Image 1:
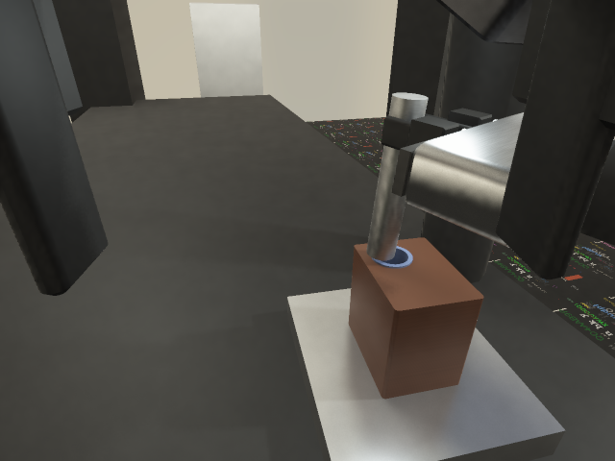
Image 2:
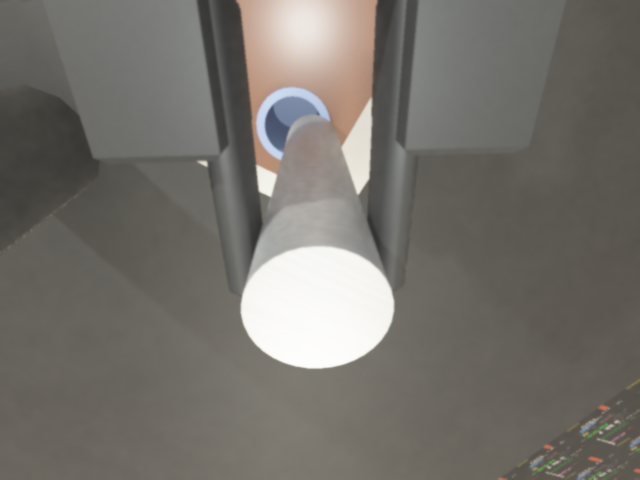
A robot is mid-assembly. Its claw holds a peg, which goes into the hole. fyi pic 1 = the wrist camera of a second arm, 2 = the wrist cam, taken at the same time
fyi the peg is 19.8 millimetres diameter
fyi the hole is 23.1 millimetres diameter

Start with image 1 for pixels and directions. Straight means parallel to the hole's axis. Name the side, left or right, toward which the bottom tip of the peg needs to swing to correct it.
right

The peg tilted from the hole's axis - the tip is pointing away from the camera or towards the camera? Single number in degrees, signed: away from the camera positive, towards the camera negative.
1

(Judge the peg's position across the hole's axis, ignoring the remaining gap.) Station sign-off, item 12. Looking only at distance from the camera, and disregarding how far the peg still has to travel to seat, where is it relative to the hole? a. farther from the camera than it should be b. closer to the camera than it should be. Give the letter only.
b

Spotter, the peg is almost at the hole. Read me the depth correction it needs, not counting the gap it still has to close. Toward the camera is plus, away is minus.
-3.5 mm

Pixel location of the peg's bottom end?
[380, 252]

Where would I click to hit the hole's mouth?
[391, 255]

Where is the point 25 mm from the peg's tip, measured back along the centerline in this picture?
[386, 221]

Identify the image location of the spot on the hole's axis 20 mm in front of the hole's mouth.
[395, 230]

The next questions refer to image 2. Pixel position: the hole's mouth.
[293, 127]

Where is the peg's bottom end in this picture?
[312, 140]

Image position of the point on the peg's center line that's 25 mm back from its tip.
[313, 156]

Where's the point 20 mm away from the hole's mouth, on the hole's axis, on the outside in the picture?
[292, 141]

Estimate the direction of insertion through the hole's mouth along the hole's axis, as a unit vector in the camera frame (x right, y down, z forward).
[-0.04, -0.52, 0.85]

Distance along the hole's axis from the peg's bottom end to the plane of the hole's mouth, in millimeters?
3.2 mm

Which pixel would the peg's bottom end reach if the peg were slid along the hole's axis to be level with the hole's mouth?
[312, 138]

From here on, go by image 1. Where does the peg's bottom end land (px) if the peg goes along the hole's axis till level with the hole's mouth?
[380, 256]
